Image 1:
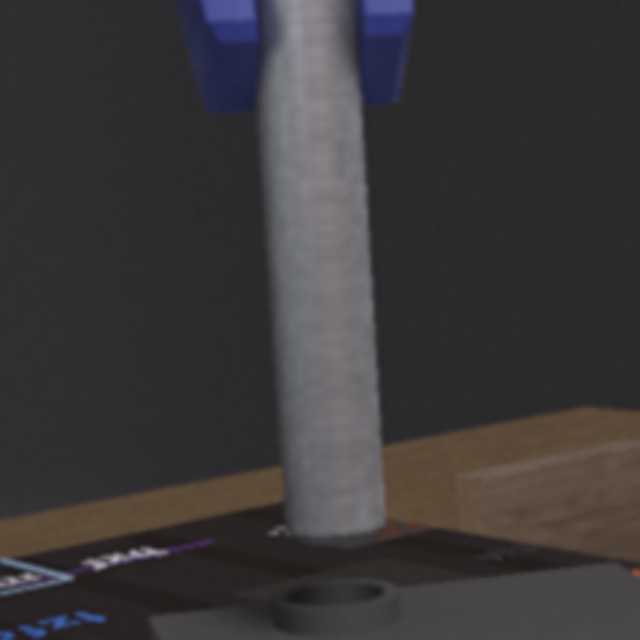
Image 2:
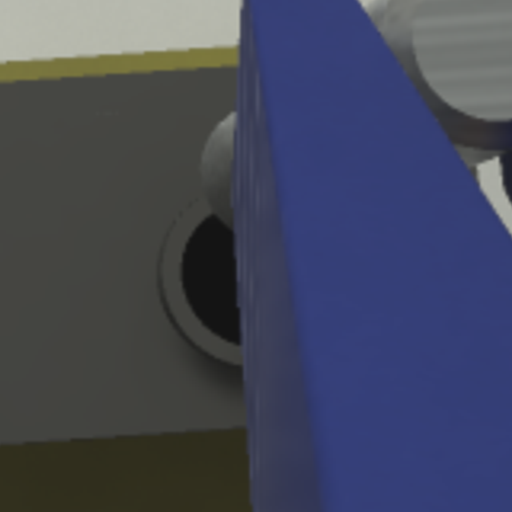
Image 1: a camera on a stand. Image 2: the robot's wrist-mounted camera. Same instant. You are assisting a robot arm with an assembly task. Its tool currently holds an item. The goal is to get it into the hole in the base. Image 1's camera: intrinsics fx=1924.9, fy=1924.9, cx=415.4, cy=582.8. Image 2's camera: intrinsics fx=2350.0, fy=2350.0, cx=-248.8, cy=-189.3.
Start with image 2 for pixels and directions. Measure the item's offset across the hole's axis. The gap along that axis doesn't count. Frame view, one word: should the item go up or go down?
down
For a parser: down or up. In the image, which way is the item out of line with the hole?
up
